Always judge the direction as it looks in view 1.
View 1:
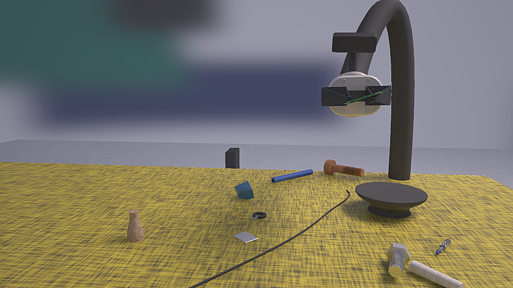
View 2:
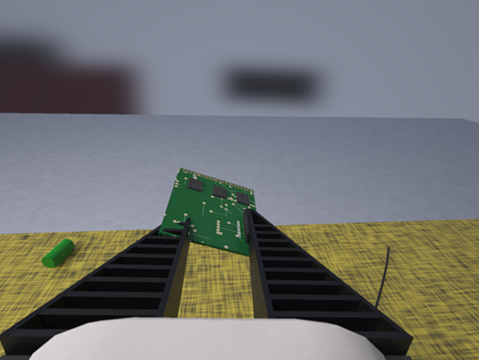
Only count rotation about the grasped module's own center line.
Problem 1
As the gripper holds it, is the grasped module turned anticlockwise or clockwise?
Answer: Anticlockwise

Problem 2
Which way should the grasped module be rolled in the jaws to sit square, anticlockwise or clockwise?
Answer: Clockwise
